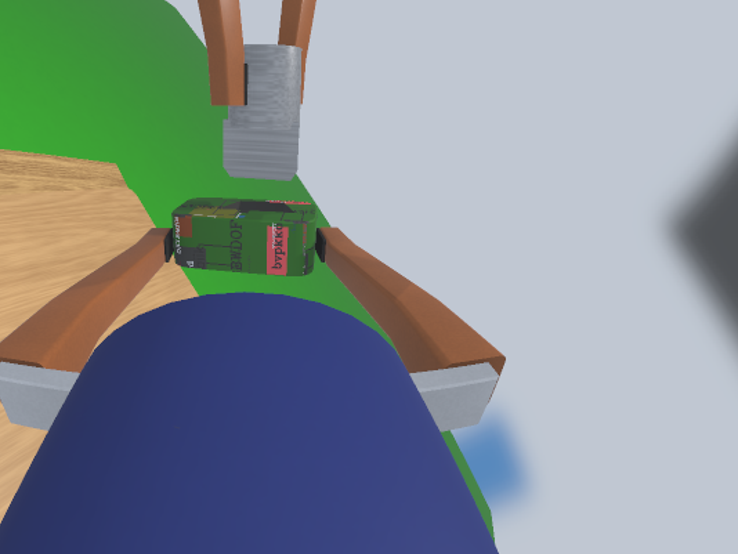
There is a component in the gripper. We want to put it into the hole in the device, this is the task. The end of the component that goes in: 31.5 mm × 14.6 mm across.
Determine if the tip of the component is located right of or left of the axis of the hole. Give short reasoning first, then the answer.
Tip at [262, 175], hole at [259, 205]
Gap along the axis ≈ 13.2 mm
Pushed straight in, it lands at [262, 205]
Its miss has a component of 3.1 px right
Scale that way ≈ 2.25 px/mm
Offset = 3.1 / 2.25 = 1.4 mm
Answer: right
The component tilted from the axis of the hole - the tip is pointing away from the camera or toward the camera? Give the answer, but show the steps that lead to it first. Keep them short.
If it were straight, the component would be seen about 79° from end-on
It's seen about 77° from end-on
Its back end leans 79 - 77 = 2° toward the camera, so its tip points away from the camera
Answer: away
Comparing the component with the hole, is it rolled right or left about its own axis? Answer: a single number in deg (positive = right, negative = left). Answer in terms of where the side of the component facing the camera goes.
-1
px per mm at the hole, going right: 2.3
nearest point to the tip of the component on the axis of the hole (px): [259, 176]
